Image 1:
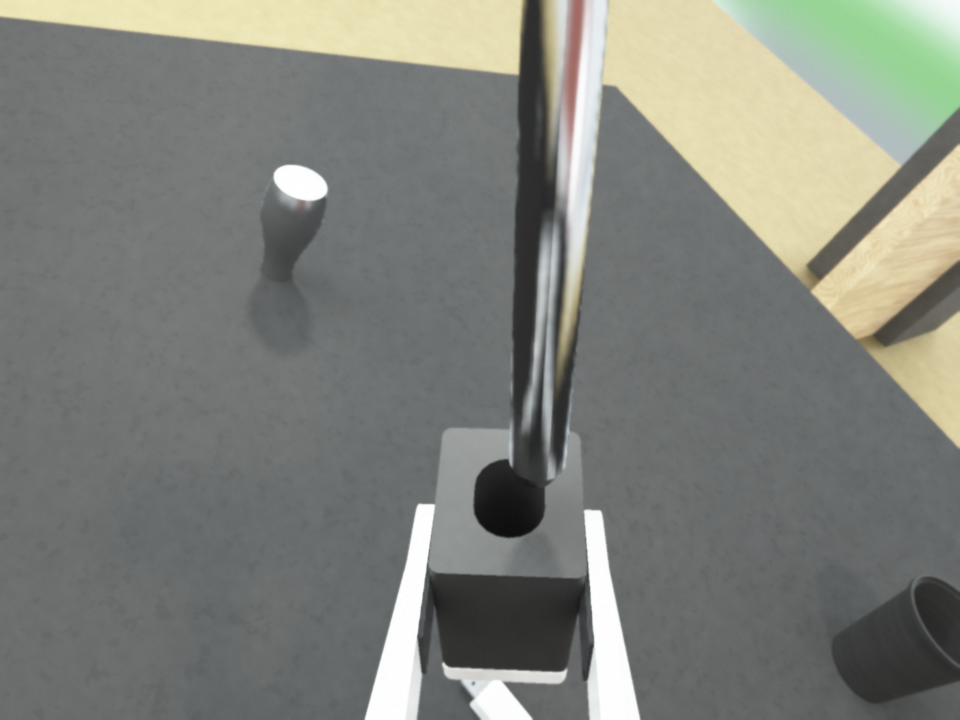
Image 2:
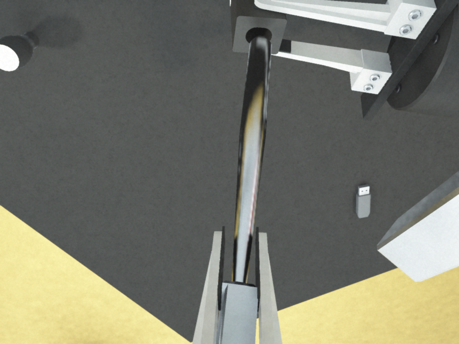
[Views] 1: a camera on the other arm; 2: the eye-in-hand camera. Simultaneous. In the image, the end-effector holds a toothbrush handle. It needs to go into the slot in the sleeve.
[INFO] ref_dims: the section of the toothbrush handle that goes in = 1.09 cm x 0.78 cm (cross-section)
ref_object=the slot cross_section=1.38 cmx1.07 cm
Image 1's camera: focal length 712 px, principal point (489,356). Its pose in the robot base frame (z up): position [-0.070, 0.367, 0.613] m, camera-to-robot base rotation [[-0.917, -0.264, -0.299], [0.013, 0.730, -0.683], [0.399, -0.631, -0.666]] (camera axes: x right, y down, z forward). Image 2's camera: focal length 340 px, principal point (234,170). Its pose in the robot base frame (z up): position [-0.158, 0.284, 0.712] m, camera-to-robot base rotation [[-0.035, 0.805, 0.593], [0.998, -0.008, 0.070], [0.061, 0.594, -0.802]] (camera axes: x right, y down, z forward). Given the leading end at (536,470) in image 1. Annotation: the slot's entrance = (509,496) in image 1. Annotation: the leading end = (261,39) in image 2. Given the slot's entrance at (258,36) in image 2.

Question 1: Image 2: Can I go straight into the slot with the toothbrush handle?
Not yet. Tilt the toothbrush handle's back end 8° right and 2° away from the camera, pivoting on its leading end. Shift the toothbrush handle 1.1 mm left and 3.6 mm away from the camera. Then slide it straight in.

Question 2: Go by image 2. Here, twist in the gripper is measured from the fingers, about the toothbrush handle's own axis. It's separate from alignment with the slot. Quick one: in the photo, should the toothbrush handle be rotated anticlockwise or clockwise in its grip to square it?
It should be rotated anticlockwise in its grip.

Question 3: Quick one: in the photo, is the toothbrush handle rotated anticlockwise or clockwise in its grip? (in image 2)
It's rotated clockwise in its grip.

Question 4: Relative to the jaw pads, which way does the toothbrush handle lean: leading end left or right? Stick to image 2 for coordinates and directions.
Right

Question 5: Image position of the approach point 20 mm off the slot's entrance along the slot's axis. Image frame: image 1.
(511,413)

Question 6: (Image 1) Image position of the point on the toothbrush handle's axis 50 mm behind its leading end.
(557,124)

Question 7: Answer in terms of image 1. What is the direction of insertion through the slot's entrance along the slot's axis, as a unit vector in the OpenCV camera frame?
[0.01, 0.68, 0.73]

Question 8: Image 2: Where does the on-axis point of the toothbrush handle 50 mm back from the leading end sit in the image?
(254,118)

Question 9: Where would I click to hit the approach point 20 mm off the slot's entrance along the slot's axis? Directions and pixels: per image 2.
(261,63)

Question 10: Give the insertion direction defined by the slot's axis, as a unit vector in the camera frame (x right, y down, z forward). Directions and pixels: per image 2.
[-0.04, -0.87, 0.50]

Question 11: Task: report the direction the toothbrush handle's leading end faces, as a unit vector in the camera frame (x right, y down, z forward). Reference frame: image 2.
[0.10, -0.86, 0.51]

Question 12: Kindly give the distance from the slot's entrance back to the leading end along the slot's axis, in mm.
7.2 mm

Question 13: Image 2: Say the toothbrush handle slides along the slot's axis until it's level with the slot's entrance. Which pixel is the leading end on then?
(260,30)

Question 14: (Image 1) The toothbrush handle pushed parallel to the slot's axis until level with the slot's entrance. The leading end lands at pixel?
(534,497)
